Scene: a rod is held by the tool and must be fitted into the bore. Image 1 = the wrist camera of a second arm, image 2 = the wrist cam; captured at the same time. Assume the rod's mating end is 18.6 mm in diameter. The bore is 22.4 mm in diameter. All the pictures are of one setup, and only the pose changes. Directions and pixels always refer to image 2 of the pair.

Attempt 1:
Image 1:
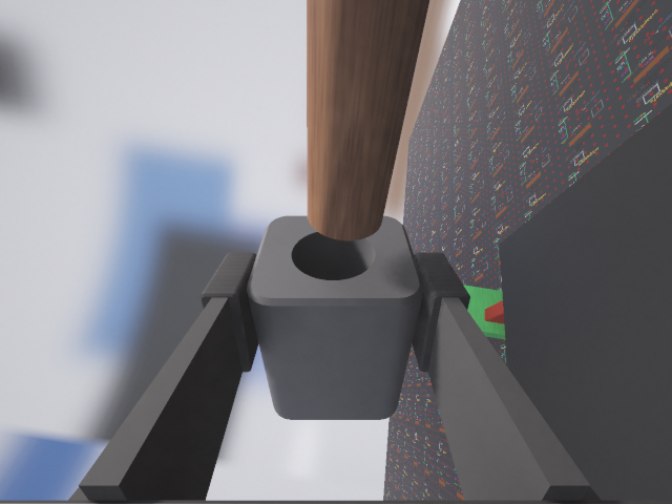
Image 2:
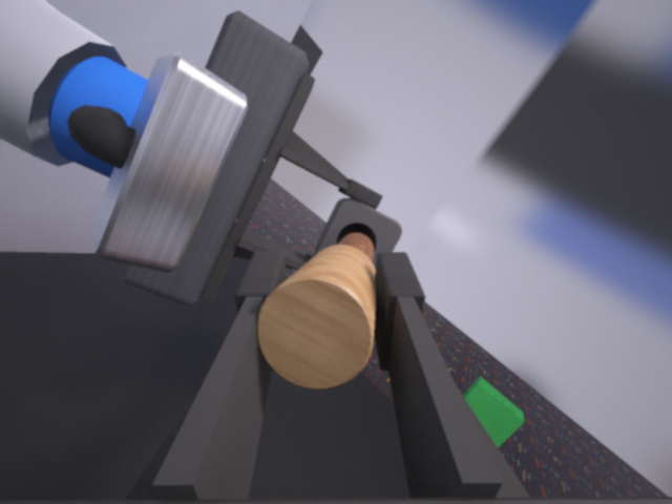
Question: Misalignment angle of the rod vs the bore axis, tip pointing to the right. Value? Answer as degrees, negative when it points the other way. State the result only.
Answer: 9

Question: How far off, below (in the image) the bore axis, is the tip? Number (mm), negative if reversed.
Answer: 2.6

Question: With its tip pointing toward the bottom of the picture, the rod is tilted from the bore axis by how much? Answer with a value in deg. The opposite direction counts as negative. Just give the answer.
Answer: 1
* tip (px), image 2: (355, 250)
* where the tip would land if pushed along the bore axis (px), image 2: (354, 247)

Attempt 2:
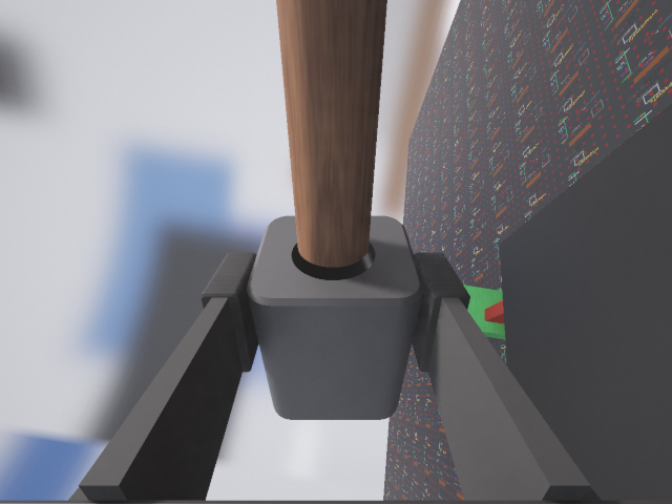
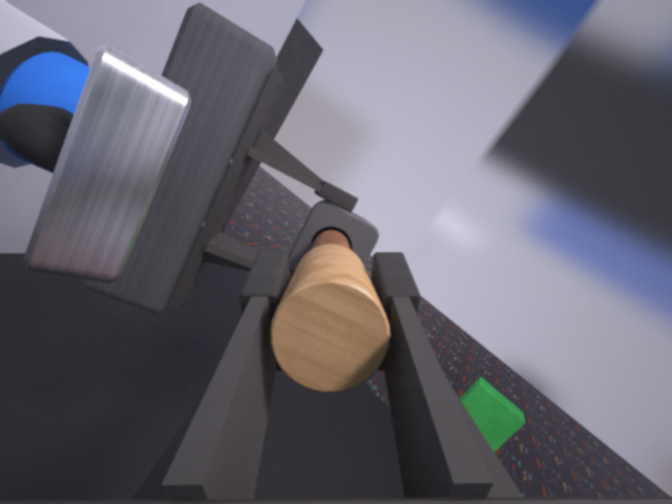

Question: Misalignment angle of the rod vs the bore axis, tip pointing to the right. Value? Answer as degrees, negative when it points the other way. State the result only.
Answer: 0

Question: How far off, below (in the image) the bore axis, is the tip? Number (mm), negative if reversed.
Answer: 0.0

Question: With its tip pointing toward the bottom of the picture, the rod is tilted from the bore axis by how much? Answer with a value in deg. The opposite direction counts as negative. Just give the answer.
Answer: 0
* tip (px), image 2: (331, 248)
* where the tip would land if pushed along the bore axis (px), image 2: (331, 247)

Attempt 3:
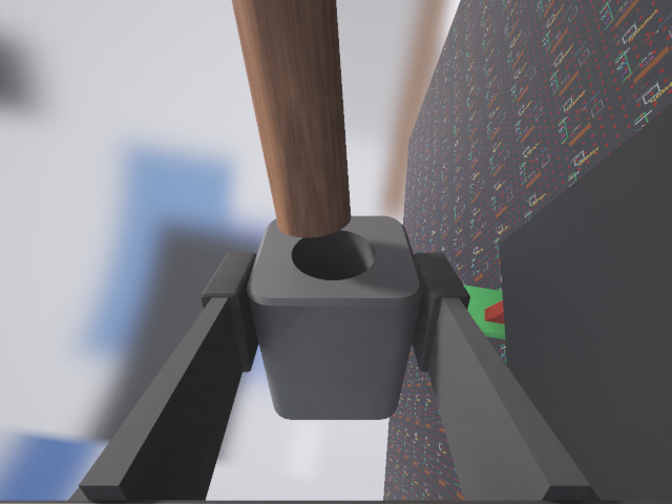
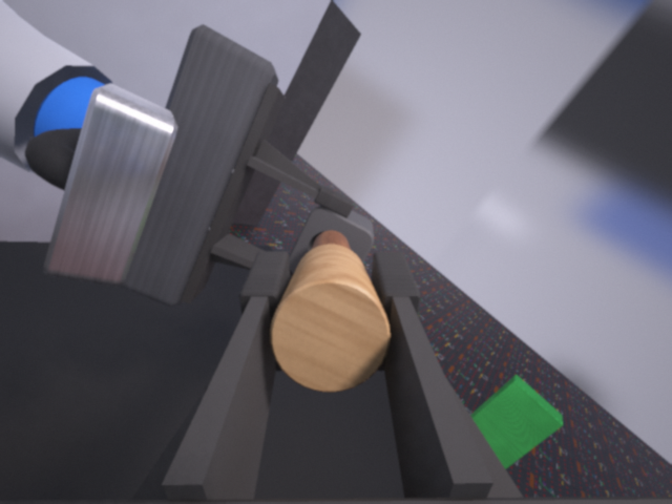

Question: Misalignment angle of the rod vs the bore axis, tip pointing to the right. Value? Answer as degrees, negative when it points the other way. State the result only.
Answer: -7

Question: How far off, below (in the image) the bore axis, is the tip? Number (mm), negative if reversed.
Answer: -3.7

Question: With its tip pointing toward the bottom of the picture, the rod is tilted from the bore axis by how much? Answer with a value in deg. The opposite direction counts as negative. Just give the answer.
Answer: 2
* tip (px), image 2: (331, 248)
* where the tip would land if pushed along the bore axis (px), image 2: (333, 244)

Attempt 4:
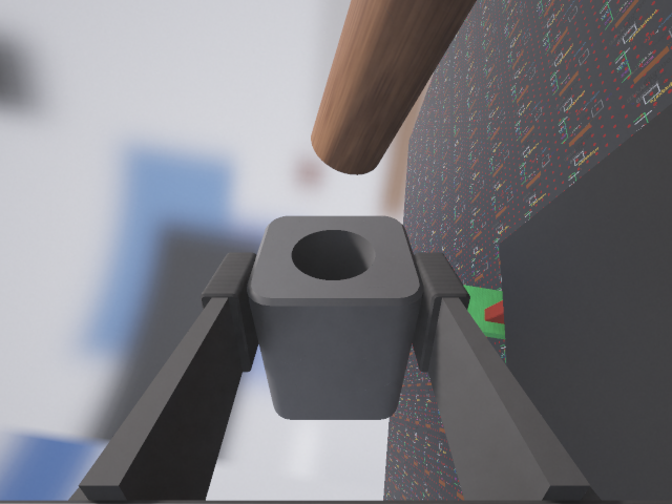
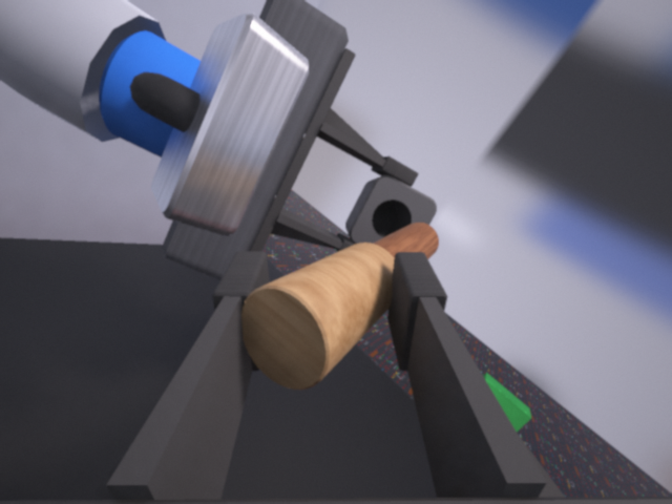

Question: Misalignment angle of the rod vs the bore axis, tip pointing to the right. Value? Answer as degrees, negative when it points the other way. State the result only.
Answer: 30

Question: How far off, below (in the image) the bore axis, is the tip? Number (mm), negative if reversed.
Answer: 8.6

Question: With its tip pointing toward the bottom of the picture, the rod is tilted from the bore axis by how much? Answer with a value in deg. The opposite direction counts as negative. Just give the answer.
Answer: -4
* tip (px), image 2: (419, 241)
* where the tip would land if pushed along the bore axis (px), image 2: (407, 235)
